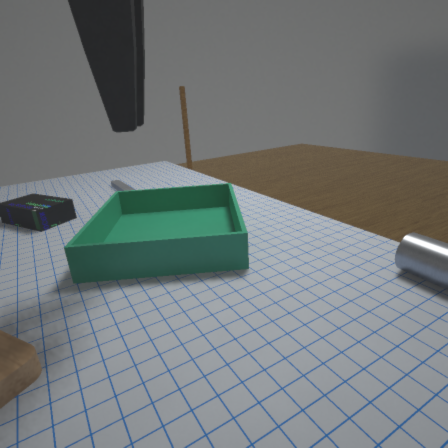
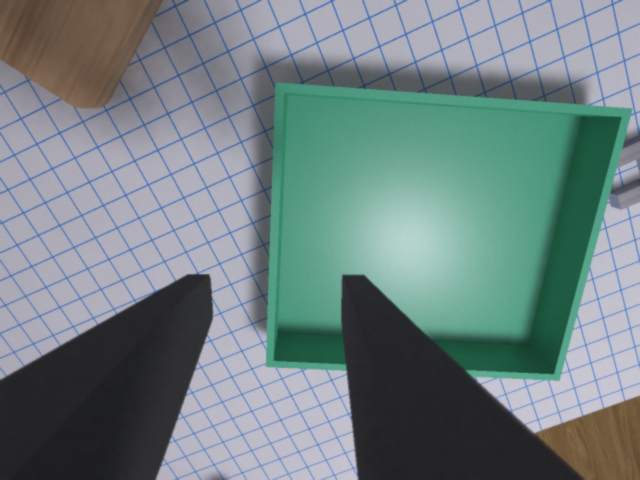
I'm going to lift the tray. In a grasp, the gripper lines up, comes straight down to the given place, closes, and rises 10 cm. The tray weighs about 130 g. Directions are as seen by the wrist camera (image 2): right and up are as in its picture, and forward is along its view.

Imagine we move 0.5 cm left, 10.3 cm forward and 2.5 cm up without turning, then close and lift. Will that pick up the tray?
Yes

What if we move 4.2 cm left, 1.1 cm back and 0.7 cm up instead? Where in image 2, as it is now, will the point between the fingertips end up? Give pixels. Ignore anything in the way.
(117, 273)

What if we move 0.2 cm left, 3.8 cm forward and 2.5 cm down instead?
(281, 346)

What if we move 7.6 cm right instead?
(533, 295)

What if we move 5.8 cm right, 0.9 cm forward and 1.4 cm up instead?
(463, 246)

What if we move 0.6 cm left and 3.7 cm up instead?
(255, 169)

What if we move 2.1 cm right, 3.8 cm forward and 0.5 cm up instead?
(342, 270)

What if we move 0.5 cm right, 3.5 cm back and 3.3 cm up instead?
(285, 160)
